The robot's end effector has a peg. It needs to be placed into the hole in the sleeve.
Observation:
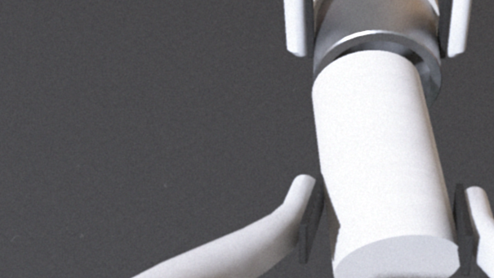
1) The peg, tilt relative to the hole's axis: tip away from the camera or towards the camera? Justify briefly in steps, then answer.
If it were straight, the peg would be seen about 42° from end-on
It's seen about 48° from end-on
Its back end leans 48 - 42 = 6° away from the camera, so its tip points towards the camera
=> towards

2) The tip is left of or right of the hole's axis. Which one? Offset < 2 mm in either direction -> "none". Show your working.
Tip at (366, 90), hole at (377, 84)
Gap along the axis ≈ 6.2 mm
Pushed straight in, it lands at (366, 75)
Its miss has a component of 11.1 px left
Scale that way ≈ 3.65 px/mm
Offset = 11.1 / 3.65 = 3.0 mm
=> left

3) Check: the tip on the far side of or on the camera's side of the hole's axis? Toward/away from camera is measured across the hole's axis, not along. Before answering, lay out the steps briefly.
Tip at (366, 90), hole at (377, 84)
Gap along the axis ≈ 6.2 mm
Pushed straight in, it lands at (366, 75)
Its miss has a component of 9.6 px towards the camera
Scale that way ≈ 2.8 px/mm
Offset = 9.6 / 2.8 = 3.4 mm
=> camera's side
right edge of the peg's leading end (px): (420, 84)
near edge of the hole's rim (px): (376, 41)
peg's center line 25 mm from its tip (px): (380, 166)
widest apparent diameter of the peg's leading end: 109 px
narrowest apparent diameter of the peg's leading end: 74 px
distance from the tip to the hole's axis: 4.6 mm
